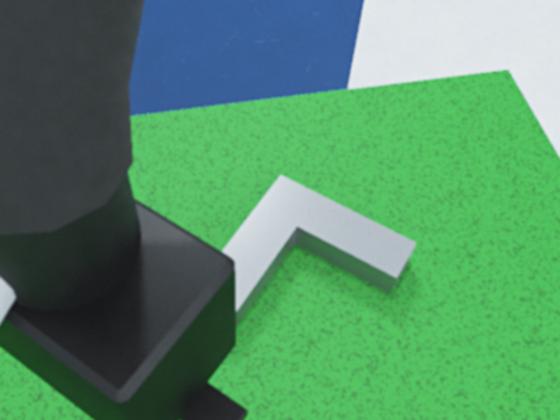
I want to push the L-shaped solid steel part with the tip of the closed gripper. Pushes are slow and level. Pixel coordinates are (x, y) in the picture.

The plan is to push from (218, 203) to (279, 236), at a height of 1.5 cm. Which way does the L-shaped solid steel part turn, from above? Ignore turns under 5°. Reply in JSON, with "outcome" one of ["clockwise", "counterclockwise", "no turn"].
{"outcome": "no turn"}

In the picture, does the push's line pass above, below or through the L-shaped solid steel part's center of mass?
Through it

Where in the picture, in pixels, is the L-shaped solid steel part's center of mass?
(296, 247)

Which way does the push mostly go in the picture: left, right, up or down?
right
